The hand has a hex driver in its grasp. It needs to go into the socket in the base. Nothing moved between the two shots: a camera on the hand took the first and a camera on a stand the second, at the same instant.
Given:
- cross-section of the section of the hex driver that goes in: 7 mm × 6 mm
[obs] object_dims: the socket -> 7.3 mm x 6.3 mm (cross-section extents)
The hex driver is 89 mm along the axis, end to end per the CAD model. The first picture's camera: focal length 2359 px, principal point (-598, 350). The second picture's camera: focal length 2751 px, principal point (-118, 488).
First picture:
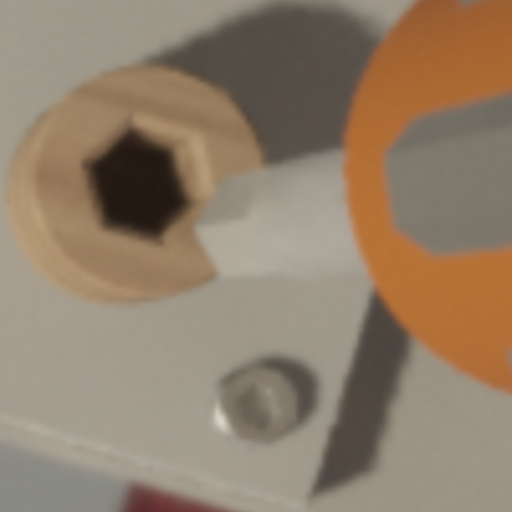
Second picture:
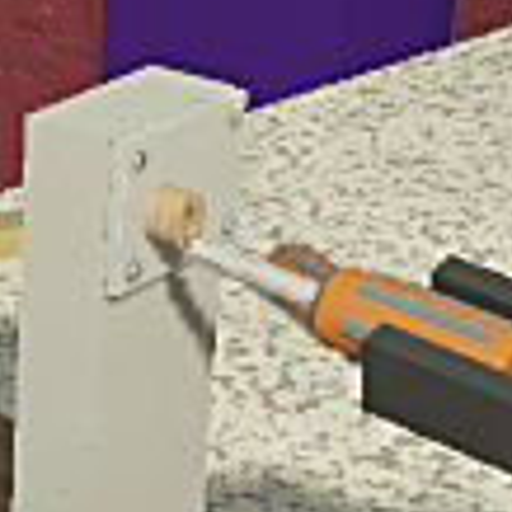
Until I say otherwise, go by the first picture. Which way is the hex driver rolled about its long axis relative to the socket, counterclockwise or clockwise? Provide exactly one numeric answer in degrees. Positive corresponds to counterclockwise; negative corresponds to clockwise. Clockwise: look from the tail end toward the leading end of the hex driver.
+17

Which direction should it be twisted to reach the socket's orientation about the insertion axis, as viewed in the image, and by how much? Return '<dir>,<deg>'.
clockwise,17

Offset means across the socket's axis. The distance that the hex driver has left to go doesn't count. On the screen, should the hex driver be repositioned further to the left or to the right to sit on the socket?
It should be repositioned further to the left.

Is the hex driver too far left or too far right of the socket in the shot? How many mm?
Right, 5 mm

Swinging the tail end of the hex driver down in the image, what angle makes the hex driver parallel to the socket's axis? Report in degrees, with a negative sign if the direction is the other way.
-1

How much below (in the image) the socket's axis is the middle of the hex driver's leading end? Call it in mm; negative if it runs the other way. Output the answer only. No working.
+3

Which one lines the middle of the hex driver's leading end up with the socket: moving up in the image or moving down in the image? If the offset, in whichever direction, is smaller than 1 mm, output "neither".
Up
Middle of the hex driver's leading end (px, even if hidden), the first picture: (247, 228)
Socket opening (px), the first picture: (149, 180)
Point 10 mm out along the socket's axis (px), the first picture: (185, 162)
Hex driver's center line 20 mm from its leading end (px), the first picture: (380, 205)
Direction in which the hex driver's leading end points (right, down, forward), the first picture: [0.01, 0.01, 1.00]
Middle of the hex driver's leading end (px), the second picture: (194, 249)
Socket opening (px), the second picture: (190, 221)
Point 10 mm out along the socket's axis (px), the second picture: (224, 231)
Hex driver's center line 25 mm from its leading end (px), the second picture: (279, 282)
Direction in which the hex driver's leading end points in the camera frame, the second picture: [-0.77, -0.37, 0.52]
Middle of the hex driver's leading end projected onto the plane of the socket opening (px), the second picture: (185, 246)
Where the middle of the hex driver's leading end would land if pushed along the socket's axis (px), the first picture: (237, 232)
